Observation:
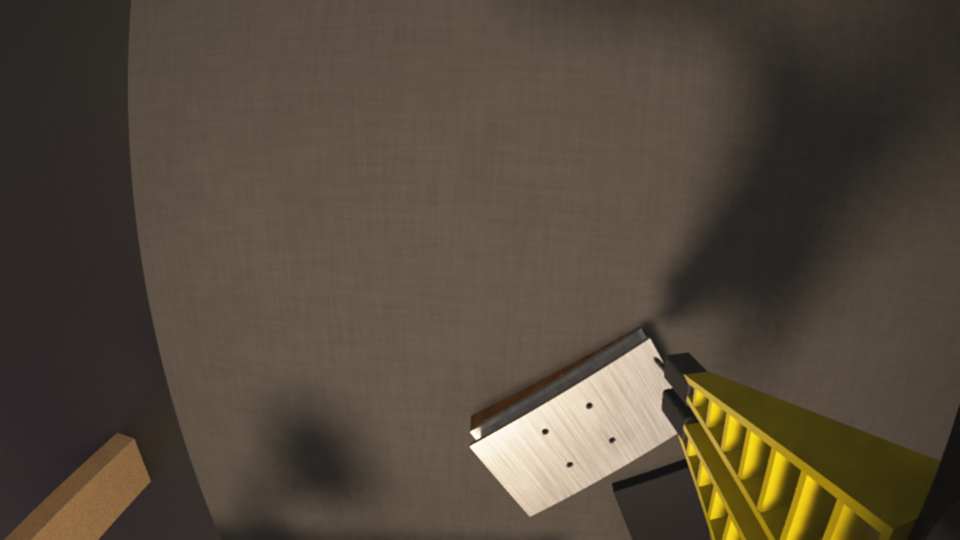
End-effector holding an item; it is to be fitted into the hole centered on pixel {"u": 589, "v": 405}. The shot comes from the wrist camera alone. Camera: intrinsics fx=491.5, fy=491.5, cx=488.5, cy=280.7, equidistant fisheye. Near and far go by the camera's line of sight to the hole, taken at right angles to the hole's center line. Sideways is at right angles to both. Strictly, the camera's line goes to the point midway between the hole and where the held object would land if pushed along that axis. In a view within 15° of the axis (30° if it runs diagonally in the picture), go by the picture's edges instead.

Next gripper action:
Swing the item's tail end 2 degrees to the far side, pivoting on its tip. Move the item 29 mm left and 9 mm to the far side. Then guide it straight in.
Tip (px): (653, 357)
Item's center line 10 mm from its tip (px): (663, 367)
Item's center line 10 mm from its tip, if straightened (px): (663, 369)
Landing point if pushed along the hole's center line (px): (645, 347)
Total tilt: 3 degrees
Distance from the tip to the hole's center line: 30 mm
